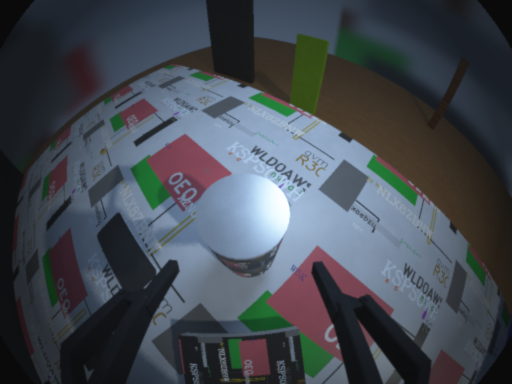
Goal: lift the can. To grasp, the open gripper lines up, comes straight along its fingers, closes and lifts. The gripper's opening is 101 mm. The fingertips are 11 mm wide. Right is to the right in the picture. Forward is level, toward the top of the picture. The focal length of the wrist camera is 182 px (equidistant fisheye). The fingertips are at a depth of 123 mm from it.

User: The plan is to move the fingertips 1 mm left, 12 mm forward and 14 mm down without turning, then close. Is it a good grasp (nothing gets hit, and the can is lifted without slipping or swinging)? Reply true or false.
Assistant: false

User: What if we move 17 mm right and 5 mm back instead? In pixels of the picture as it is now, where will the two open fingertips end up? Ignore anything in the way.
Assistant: (198, 274) and (333, 272)

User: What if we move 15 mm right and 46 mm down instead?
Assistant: (211, 275) and (313, 273)

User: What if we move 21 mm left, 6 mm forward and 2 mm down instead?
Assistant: (157, 256) and (283, 262)

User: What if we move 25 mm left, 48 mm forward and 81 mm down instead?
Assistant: (190, 239) and (270, 240)

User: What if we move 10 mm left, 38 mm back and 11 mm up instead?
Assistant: (156, 311) and (305, 321)

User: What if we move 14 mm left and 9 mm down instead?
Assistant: (168, 266) and (292, 270)

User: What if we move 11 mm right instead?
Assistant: (191, 267) and (325, 266)

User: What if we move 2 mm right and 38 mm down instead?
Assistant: (196, 273) and (302, 273)
